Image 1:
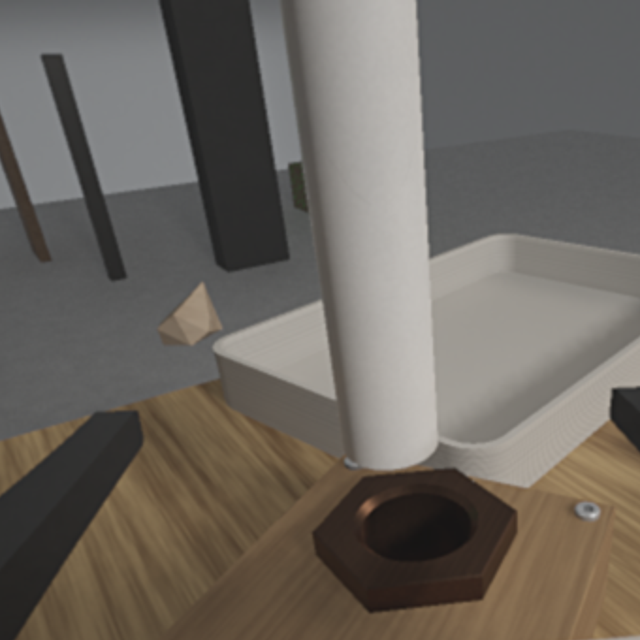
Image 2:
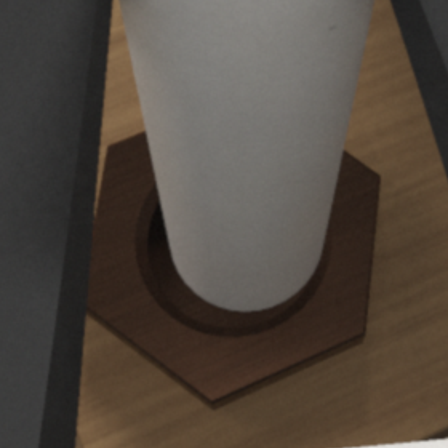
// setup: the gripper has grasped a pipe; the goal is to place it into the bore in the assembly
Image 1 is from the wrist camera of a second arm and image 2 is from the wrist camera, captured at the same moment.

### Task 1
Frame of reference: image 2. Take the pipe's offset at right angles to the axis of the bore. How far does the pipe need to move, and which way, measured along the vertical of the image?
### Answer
4 mm toward the top

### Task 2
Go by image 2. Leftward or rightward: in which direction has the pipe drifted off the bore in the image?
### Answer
Rightward

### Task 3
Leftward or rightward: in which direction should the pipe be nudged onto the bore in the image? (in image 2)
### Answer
Leftward
